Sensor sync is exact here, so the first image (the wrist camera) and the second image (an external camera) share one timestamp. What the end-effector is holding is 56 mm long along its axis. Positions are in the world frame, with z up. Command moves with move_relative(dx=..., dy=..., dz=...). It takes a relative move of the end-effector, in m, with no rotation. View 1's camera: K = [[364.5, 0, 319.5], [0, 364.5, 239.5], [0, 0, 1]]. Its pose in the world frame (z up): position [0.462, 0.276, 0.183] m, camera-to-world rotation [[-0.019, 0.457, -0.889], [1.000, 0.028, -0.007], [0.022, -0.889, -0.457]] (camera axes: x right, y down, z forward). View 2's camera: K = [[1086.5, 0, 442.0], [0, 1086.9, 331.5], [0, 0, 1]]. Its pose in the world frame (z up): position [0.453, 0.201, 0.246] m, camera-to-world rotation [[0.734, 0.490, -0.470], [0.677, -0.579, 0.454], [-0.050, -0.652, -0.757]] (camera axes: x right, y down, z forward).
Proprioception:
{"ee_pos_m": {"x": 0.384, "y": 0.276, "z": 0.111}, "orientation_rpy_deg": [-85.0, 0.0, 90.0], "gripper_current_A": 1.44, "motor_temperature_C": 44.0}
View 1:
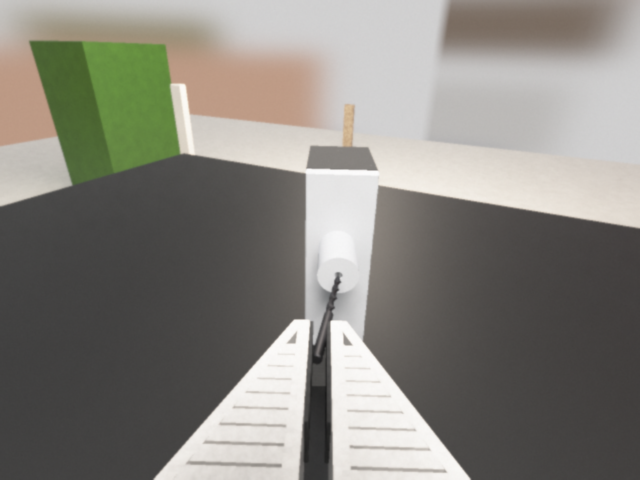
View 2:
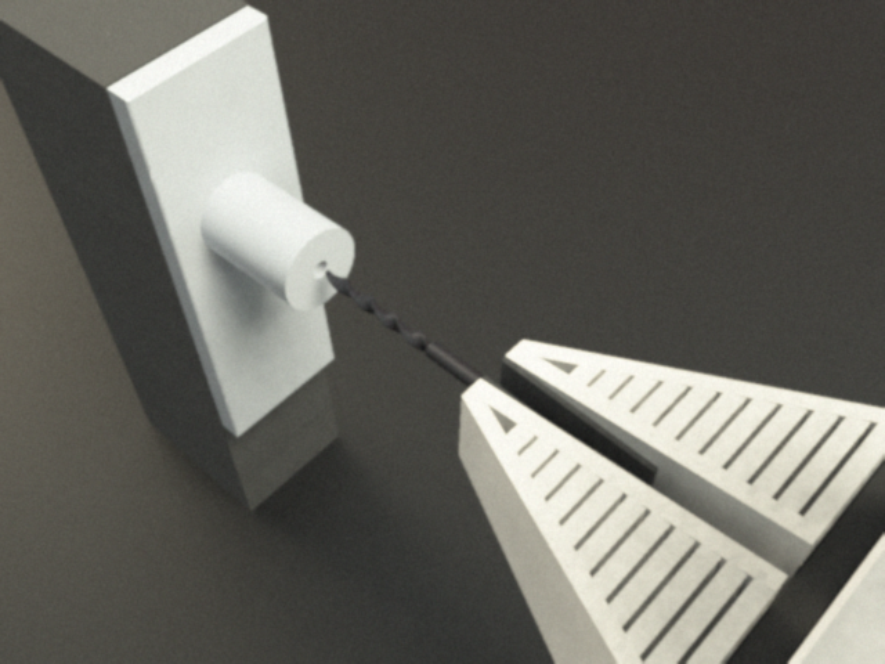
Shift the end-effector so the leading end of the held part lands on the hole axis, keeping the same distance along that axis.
move_relative(dx=0.000, dy=0.000, dz=0.000)
